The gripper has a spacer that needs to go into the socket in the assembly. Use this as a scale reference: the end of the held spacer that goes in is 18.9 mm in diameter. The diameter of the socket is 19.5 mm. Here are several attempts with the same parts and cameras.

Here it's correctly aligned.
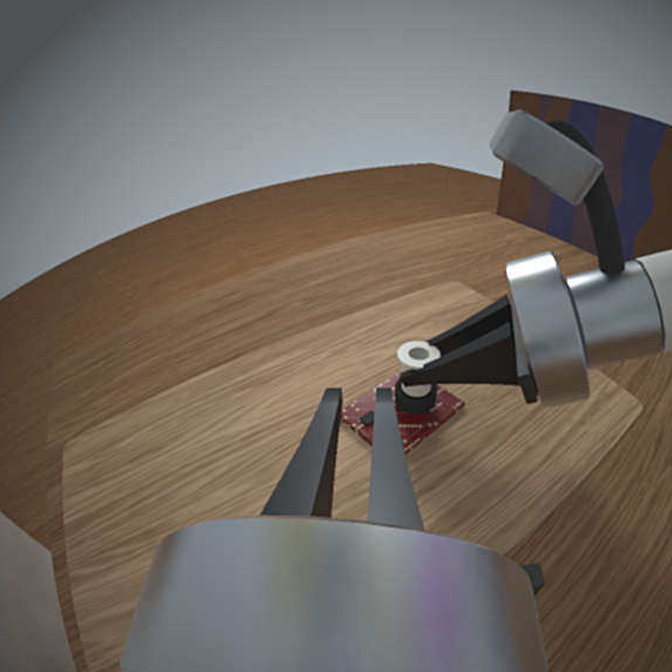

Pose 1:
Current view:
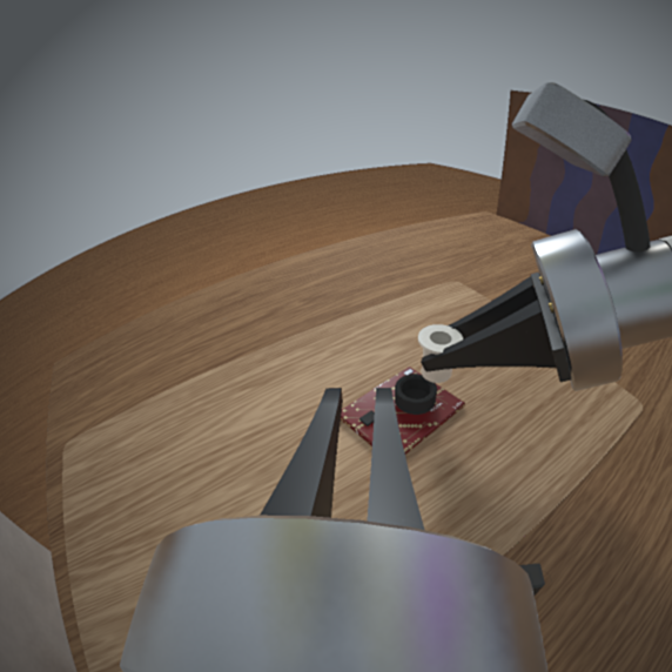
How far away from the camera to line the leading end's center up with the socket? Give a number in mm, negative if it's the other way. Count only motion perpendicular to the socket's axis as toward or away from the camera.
0.8

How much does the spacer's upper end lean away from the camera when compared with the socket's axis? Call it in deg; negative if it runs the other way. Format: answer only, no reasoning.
-3

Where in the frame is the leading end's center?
(436, 372)

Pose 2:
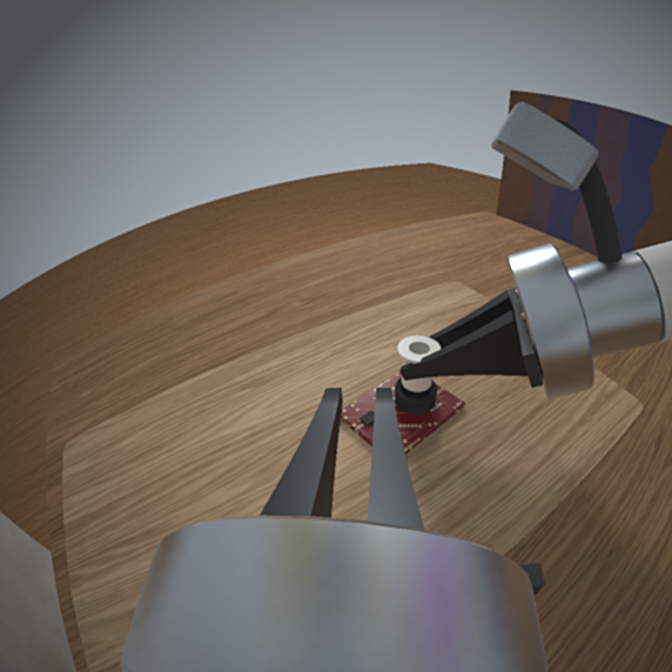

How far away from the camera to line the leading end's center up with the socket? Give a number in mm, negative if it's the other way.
0.0

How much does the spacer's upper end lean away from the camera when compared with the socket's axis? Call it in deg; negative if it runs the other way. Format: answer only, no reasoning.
0

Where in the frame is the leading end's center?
(416, 381)

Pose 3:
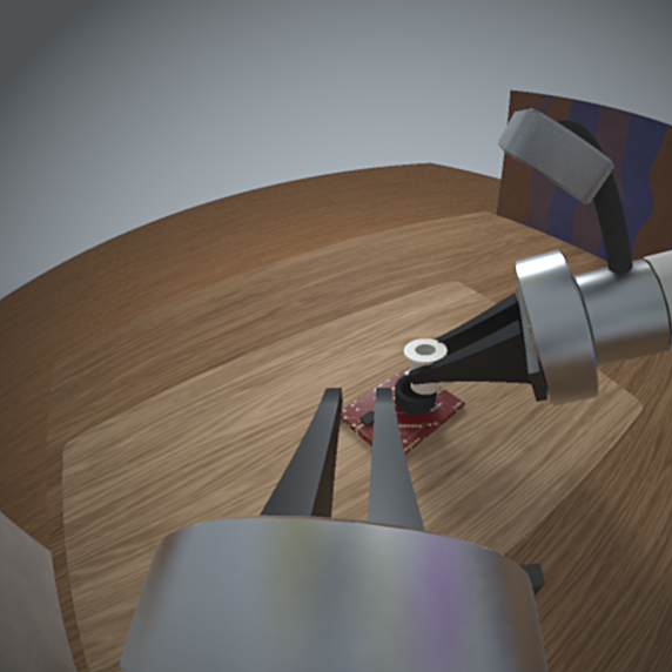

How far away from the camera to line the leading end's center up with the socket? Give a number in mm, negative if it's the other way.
0.4

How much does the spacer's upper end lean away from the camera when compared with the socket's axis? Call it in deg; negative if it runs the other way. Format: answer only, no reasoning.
4

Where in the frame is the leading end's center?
(425, 385)

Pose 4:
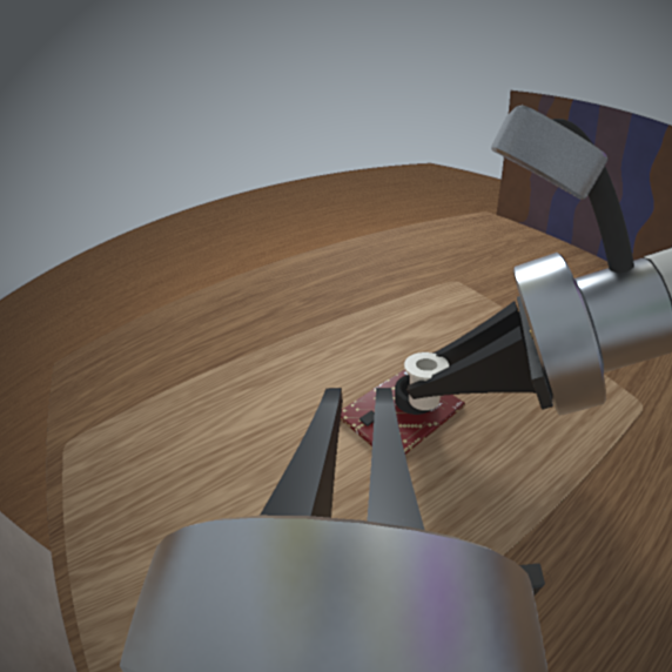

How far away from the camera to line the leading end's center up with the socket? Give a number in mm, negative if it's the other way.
11.8

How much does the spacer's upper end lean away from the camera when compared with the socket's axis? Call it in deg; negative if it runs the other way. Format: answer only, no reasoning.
4

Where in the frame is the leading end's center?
(424, 399)

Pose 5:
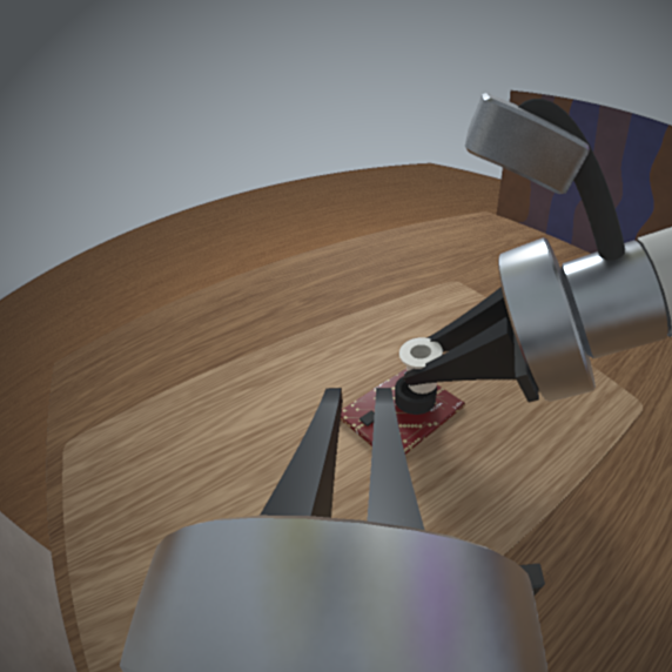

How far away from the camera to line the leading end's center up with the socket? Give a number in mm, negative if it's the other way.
-1.9

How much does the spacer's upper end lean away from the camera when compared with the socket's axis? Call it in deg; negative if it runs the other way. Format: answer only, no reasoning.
-5

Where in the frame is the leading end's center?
(422, 382)

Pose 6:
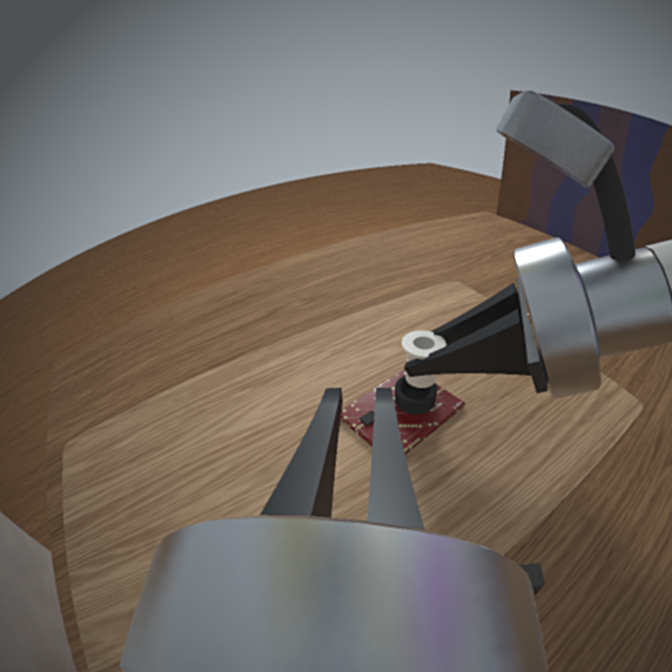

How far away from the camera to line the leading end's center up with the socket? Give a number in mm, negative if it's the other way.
1.2

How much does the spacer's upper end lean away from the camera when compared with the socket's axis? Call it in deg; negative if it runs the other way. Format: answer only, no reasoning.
0

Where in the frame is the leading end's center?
(420, 377)

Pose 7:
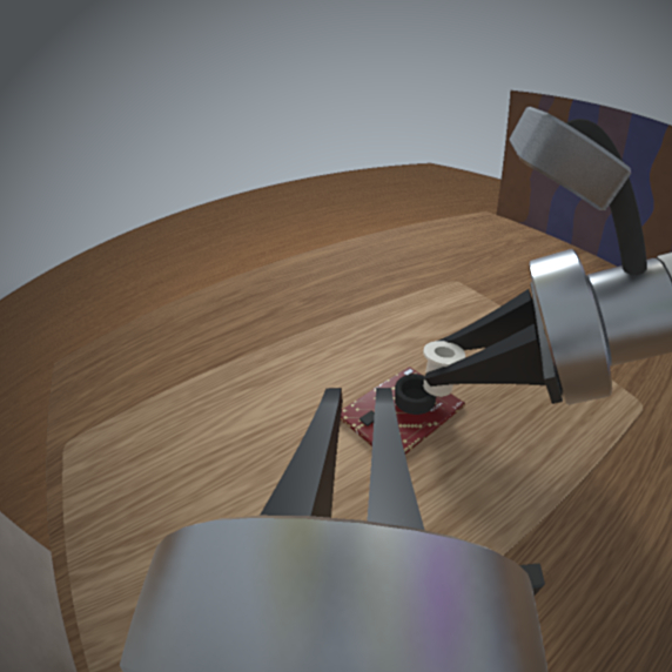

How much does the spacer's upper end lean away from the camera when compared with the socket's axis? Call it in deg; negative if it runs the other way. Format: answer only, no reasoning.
5

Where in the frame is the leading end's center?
(438, 386)
